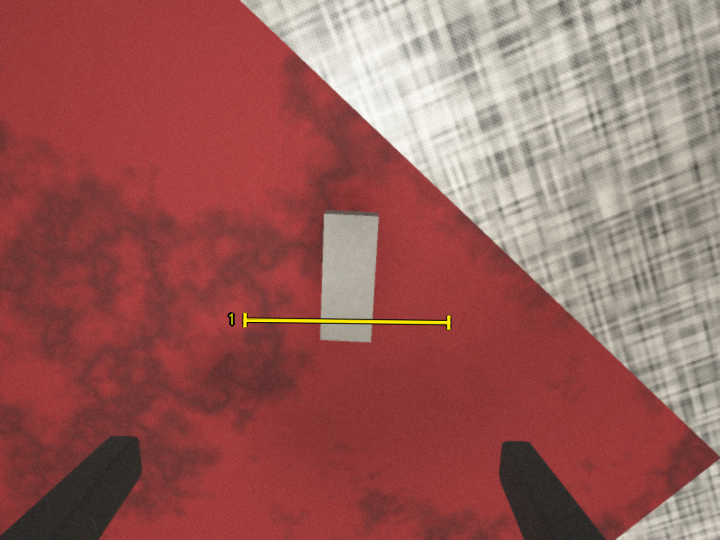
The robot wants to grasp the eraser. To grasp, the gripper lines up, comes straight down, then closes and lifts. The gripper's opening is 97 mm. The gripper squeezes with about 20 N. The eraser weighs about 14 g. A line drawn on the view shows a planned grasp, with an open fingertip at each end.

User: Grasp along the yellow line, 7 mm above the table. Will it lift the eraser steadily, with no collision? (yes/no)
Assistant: yes

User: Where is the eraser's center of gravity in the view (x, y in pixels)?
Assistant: (348, 276)
